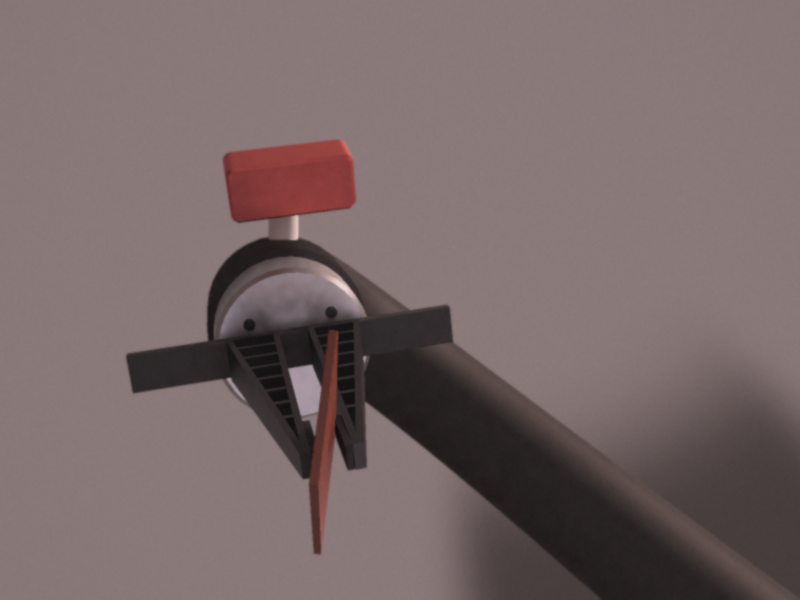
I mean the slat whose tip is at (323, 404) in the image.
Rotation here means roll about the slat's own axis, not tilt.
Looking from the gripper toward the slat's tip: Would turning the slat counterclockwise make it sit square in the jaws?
no
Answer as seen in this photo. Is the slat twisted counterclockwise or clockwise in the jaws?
clockwise
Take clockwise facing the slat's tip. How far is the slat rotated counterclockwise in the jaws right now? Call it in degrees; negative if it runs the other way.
-17
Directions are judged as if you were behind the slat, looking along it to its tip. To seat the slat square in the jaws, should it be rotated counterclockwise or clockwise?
clockwise
